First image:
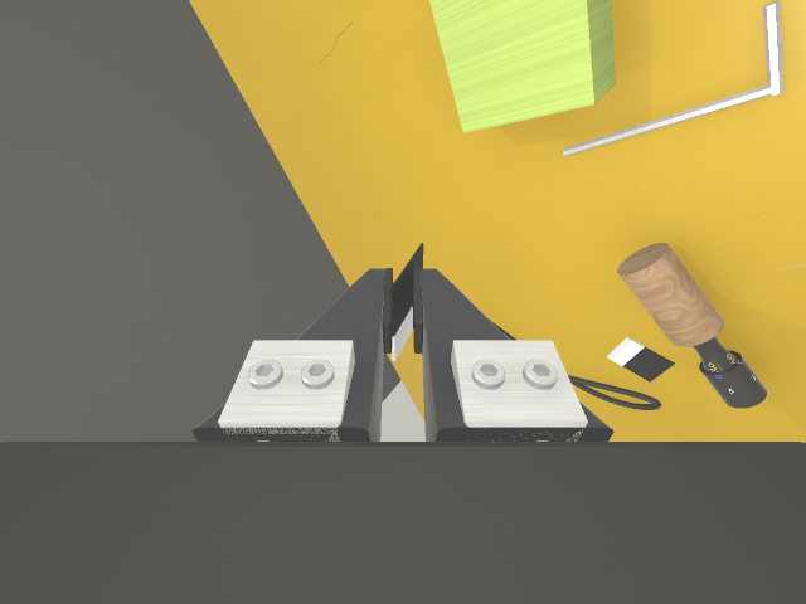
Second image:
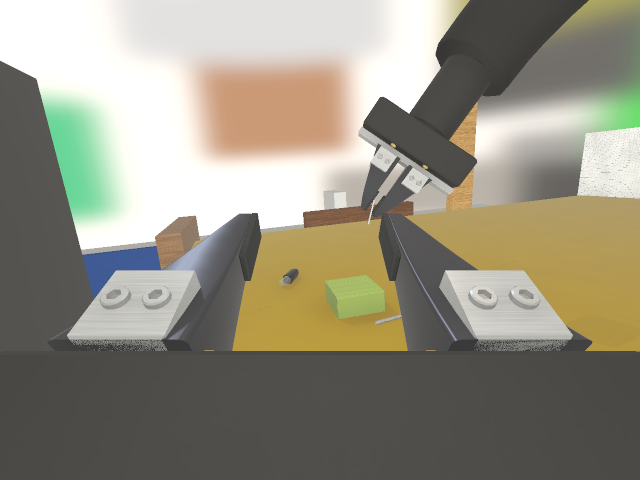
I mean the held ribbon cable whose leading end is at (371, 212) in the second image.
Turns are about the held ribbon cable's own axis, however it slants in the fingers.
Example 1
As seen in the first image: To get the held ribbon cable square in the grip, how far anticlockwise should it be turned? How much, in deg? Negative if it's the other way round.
22
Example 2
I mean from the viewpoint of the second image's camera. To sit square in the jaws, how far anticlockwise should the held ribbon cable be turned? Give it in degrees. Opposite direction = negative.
-22
